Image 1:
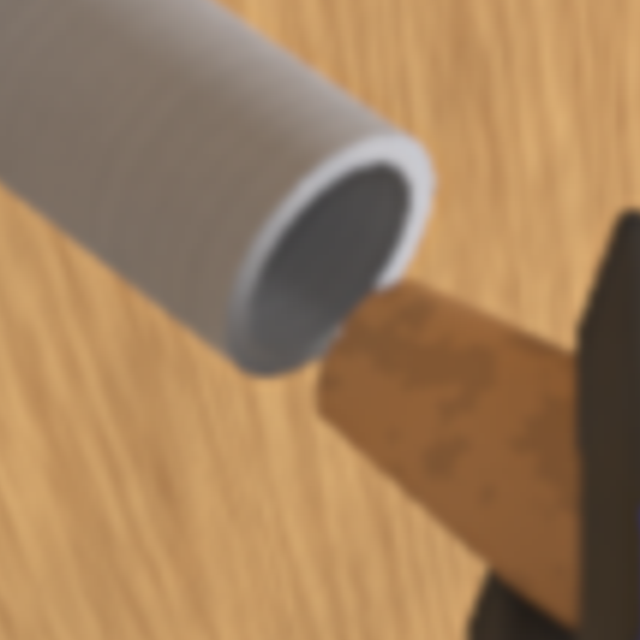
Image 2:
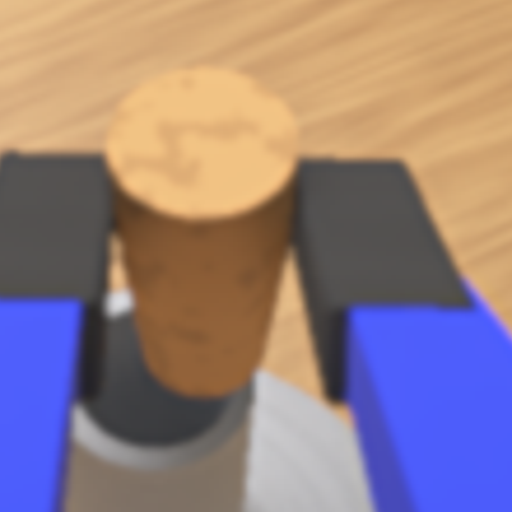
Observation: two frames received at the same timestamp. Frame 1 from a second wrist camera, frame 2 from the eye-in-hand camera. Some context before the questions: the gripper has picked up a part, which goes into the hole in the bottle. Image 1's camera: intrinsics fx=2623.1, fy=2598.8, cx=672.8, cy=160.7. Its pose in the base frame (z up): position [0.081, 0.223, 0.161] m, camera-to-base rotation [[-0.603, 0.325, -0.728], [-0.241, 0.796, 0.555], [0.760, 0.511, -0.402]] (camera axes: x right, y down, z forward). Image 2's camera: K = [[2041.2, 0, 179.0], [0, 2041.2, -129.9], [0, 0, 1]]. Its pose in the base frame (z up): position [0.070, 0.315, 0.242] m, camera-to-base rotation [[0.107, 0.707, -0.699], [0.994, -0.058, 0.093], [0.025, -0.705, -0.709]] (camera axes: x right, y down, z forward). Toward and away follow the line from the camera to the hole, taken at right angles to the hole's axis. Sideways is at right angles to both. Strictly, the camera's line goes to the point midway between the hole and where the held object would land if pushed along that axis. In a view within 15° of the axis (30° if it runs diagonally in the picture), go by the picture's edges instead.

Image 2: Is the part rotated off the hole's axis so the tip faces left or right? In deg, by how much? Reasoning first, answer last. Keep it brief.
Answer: Tip at (205, 343)
20 mm back along its center line: (203, 203)
If it were straight, that would be at (213, 211)
The difference has a component of 10.4 px left
At about 12.2 px/mm, that's 10.4 / 12.2 = 0.9 mm
Its back end leans asin(0.9 / 20) = 3° that way, so its tip points right
Final answer: 3° right

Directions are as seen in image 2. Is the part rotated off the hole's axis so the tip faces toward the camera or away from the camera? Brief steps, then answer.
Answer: Tip at (205, 343)
20 mm back along its center line: (203, 203)
If it were straight, that would be at (213, 211)
The difference has a component of 7.8 px away from the camera
At about 10.06 px/mm, that's 7.8 / 10.06 = 0.8 mm
Its back end leans asin(0.8 / 20) = 2° that way, so its tip points toward the camera
Final answer: toward

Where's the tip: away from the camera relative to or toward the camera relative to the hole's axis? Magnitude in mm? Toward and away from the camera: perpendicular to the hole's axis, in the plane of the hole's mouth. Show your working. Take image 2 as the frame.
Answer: Image 2: tip at (205, 343), hole at (153, 375)
Image 1: tip at (371, 350), hole at (332, 258)
Let g be the gap along the axis, d the offset away from image 2's camera, and s the offset to the right in image 2
s ≈ 4.4 mm
In image 2 it looks 2.9 mm out along the axis: 0.51 g + 0.86 d - 0.02 s = 2.9
In image 1 it looks 5.6 mm out along the axis: 0.88 g + 0.39 d + 0.28 s = 5.6
Solving: g = 4.6 mm, d = 0.7 mm
Final answer: 0.7 mm away
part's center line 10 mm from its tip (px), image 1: (490, 428)
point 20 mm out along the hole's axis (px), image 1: (563, 428)
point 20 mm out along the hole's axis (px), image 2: (157, 247)
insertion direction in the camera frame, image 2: [-0.03, 0.70, 0.71]
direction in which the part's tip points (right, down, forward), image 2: [0.02, 0.73, 0.68]
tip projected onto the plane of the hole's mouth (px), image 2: (203, 371)
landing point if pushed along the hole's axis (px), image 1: (319, 311)

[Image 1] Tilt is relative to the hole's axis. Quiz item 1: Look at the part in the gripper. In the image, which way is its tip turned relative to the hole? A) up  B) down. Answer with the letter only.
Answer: B

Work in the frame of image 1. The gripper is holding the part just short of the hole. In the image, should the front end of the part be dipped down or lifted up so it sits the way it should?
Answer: up
